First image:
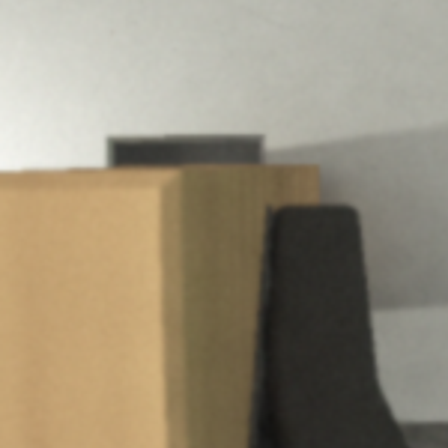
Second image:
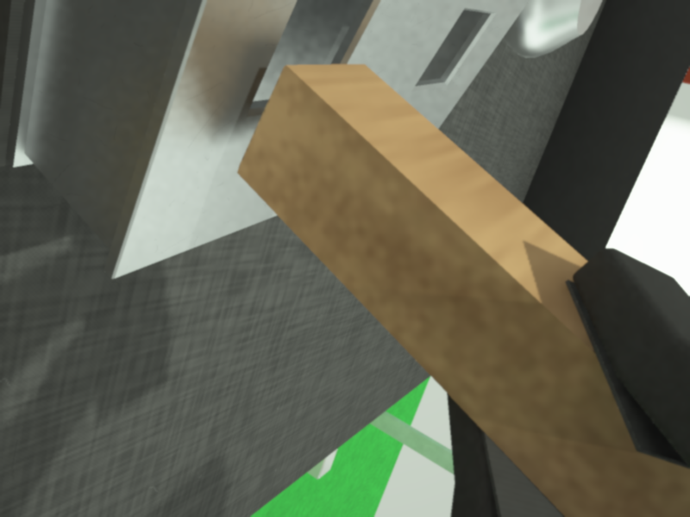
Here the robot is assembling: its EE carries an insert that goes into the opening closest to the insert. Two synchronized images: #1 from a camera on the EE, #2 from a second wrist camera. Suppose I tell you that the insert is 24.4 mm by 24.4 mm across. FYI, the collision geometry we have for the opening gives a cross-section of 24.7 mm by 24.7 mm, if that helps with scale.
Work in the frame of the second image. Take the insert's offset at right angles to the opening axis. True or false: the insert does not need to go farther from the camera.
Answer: True
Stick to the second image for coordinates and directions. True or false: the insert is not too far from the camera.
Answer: False
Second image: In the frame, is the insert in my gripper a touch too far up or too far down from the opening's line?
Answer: down
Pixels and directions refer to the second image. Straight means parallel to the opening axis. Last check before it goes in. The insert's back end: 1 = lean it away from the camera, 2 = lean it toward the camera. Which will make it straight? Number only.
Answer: 1
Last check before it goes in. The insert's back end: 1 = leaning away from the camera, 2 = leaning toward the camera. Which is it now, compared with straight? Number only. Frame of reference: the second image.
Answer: 2
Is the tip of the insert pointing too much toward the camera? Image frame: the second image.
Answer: No
